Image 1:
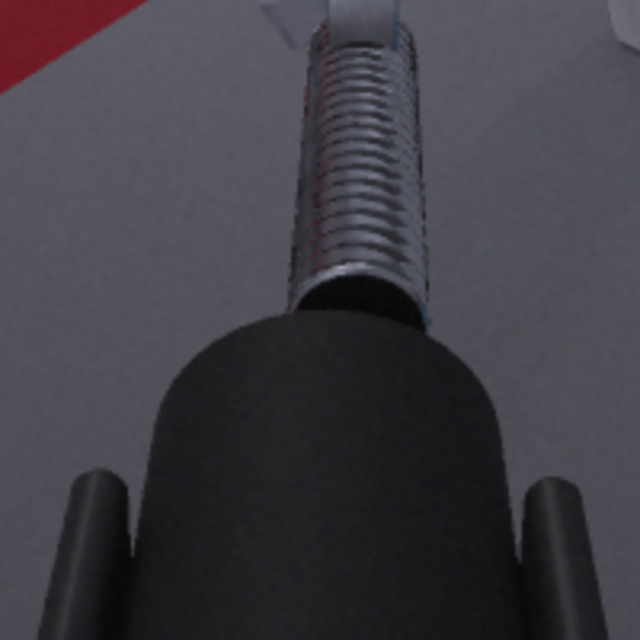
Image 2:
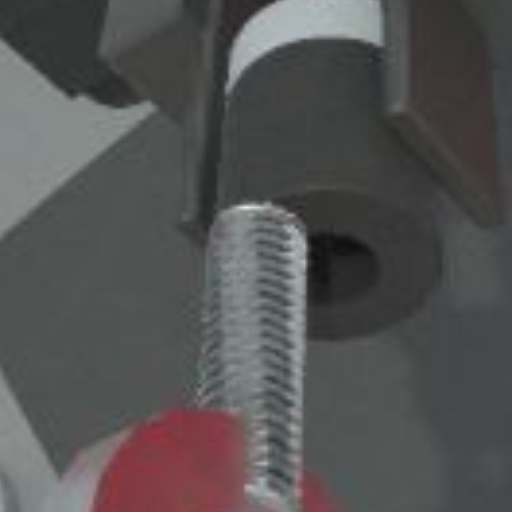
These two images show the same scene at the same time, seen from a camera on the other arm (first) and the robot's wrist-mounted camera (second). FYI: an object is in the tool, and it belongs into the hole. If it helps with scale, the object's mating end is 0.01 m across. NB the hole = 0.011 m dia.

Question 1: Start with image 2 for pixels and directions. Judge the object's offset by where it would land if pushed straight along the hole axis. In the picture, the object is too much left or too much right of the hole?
Too much left
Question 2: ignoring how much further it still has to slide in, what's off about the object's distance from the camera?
it's too close
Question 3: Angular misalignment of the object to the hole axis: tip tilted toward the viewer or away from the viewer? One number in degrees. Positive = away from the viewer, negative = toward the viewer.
-2
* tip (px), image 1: (357, 329)
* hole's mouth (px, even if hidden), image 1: (327, 445)
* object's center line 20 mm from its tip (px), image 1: (361, 137)
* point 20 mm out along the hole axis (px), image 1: (331, 228)
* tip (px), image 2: (258, 234)
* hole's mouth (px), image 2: (326, 269)
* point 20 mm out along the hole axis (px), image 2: (324, 423)
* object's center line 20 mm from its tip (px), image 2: (249, 395)
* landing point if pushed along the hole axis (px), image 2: (259, 227)
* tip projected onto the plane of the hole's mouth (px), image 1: (358, 340)
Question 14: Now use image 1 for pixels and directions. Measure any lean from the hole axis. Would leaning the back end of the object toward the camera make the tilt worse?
No
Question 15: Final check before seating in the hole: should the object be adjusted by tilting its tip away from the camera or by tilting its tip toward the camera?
It should be adjusted by tilting its tip 2° away from the camera.
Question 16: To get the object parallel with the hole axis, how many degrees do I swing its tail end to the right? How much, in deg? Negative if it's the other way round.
-1
